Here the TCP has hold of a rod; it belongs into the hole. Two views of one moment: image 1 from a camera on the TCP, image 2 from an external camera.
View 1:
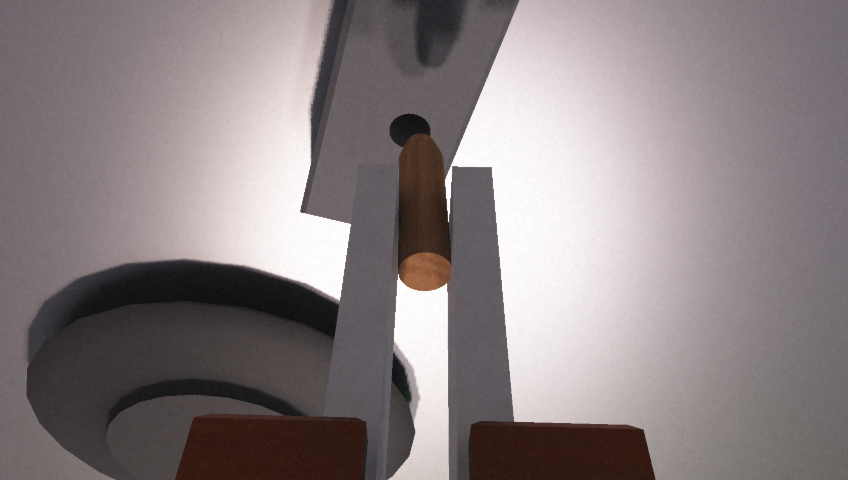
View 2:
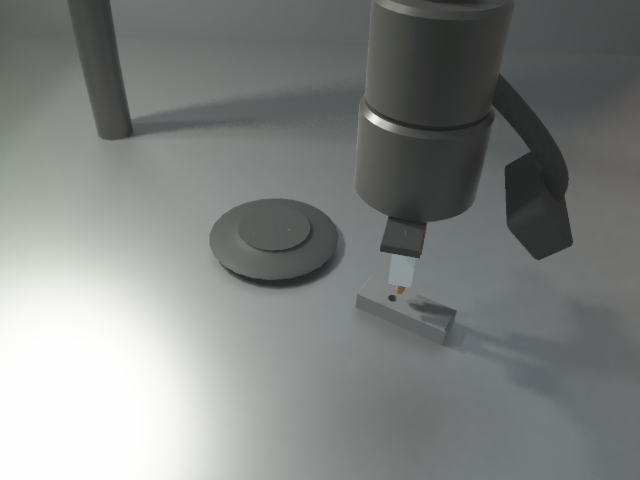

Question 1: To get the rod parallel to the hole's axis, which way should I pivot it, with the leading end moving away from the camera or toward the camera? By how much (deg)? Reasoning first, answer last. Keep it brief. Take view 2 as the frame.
Leading end at (399, 291)
10 mm back along its center line: (401, 282)
If it were straight, that would be at (401, 282)
The difference has a component of 0.4 px toward the camera
At about 0.91 px/mm, that's 0.4 / 0.91 = 0.4 mm
Its back end leans asin(0.4 / 10) = 2° that way, so its leading end points away from the camera
Answer: toward, 2 deg
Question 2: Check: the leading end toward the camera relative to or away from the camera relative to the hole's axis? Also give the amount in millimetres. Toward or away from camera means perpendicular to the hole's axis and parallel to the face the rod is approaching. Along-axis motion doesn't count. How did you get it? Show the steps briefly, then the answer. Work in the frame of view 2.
View 2: leading end at (399, 291), hole at (392, 298)
View 1: leading end at (420, 145), hole at (409, 131)
Let g be the gap along the axis, d the offset away from view 2's camera, and s the offset to the right in view 2
s ≈ 4.0 mm
In view 2 it looks 5.7 mm out along the axis: 0.71 g + 0.7 d = 5.7
In view 1 it looks 1.9 mm across the axis (right is positive): -1.0 d - 0.07 s = 1.9
Solving: g = 10.2 mm, d = -2.2 mm
Answer: toward, 2.2 mm
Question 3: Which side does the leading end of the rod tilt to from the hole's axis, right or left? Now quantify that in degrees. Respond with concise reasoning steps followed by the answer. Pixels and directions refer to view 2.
Leading end at (399, 291)
10 mm back along its center line: (401, 282)
If it were straight, that would be at (401, 282)
The difference has a component of 0.3 px right
At about 1.35 px/mm, that's 0.3 / 1.35 = 0.2 mm
Its back end leans asin(0.2 / 10) = 1° that way, so its leading end points left
Answer: left, 1 deg
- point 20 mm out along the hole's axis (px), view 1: (405, 203)
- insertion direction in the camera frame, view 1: [0.02, -0.69, 0.73]
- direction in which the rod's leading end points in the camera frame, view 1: [-0.03, -0.67, 0.74]
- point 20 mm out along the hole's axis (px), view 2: (396, 279)
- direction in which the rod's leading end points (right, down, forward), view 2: [-0.05, 0.75, 0.66]
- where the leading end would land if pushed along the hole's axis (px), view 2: (397, 301)
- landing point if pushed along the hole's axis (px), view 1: (421, 112)
